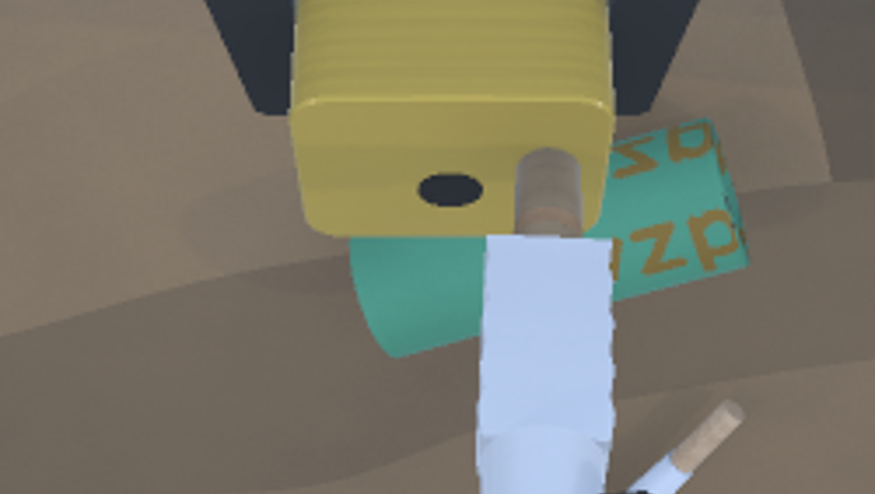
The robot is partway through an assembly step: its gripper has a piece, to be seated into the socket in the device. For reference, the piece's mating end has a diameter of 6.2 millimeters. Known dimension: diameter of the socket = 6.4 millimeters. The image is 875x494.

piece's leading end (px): (548, 170)
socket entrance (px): (450, 190)
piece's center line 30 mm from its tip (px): (544, 429)
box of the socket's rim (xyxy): [417, 172, 483, 207]
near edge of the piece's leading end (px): (549, 146)
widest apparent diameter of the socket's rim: 66 px
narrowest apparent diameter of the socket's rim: 34 px
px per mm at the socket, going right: 10.4
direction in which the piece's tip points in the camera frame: [0.05, -0.86, 0.51]
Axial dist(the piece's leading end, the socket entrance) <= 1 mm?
yes
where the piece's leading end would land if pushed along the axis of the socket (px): (548, 162)
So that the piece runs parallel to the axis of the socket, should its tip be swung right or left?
left
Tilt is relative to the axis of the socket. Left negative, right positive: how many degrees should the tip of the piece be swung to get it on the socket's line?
-2°
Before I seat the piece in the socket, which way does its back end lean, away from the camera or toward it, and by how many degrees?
Toward the camera, by 13 degrees.
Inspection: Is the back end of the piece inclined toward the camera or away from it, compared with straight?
The back end is inclined 13° toward the camera.
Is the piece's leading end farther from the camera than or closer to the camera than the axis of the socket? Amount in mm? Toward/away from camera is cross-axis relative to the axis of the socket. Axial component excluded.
closer, 5 mm
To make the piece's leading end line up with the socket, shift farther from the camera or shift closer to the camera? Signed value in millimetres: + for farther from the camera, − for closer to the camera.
5
